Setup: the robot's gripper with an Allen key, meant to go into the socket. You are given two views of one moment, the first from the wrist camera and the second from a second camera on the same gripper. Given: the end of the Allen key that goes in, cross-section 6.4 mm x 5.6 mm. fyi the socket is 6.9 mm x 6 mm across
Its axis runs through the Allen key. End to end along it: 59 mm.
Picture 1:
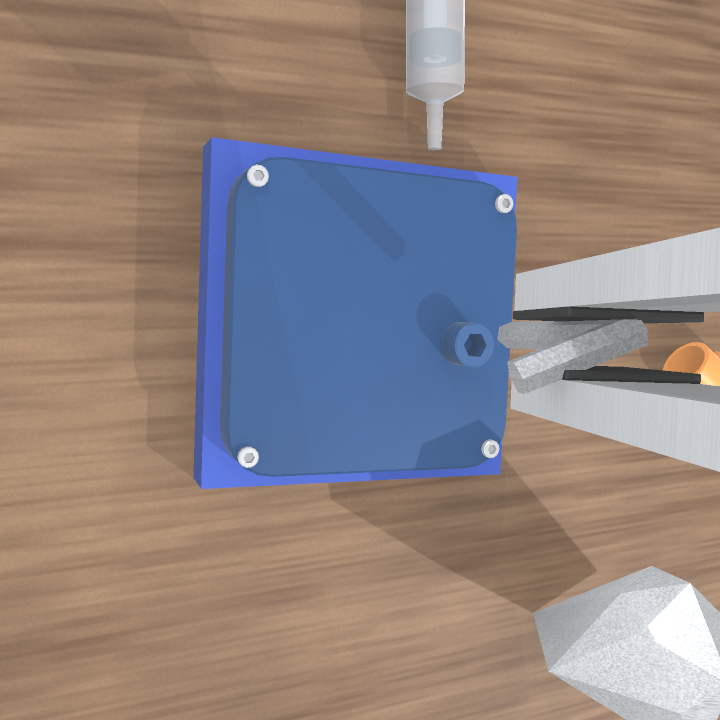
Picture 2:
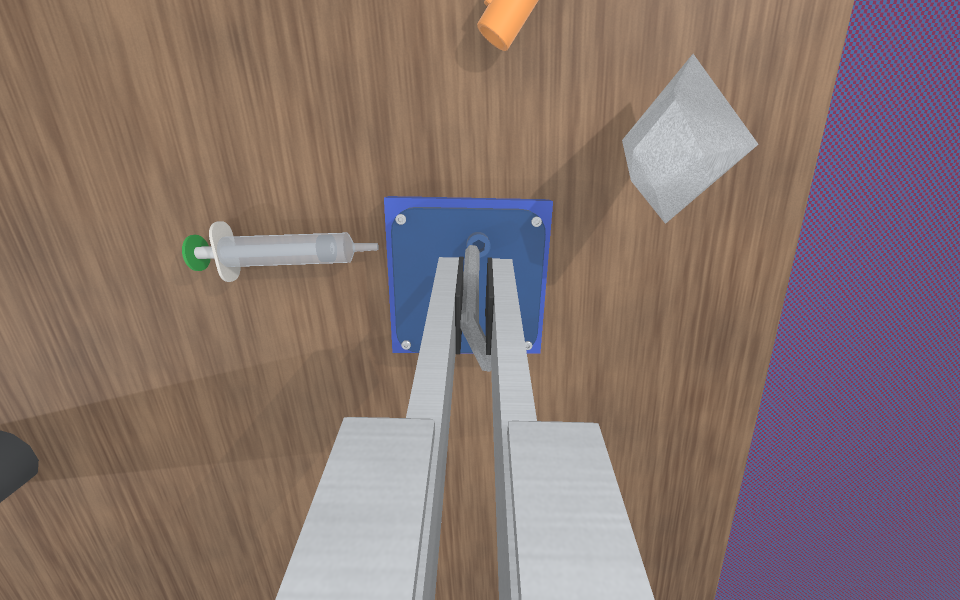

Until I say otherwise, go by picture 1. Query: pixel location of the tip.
[508, 335]
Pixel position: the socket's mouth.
[475, 345]
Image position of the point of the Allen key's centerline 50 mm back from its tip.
[604, 335]
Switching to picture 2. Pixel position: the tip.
[472, 250]
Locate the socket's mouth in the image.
[478, 246]
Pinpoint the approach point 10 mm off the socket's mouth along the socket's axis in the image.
[479, 250]
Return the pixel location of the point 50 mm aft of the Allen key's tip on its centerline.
[469, 314]
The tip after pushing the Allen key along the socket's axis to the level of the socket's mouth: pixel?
[471, 244]
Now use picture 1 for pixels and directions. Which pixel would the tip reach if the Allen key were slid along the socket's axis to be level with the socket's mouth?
[478, 332]
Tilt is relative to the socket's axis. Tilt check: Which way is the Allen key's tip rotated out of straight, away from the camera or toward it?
The tip is rotated 14° away from the camera.
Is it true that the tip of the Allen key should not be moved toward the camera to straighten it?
No
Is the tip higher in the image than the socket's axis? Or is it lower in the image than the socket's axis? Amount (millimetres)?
Higher, 3.4 mm
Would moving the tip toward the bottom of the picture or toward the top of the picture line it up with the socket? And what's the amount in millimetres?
Down, 3.4 mm
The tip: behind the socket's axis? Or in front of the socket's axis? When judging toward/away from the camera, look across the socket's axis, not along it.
Behind
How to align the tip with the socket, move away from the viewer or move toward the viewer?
Toward
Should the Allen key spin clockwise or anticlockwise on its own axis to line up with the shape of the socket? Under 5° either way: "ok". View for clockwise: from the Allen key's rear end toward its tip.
Clockwise
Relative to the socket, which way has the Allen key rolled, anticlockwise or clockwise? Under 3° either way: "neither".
Anticlockwise
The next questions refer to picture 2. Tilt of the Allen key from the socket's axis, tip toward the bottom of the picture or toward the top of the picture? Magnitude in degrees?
Up, 14°
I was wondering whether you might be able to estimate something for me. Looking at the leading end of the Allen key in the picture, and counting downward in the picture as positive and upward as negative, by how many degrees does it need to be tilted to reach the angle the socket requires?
+14°
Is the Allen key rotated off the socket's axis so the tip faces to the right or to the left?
Right
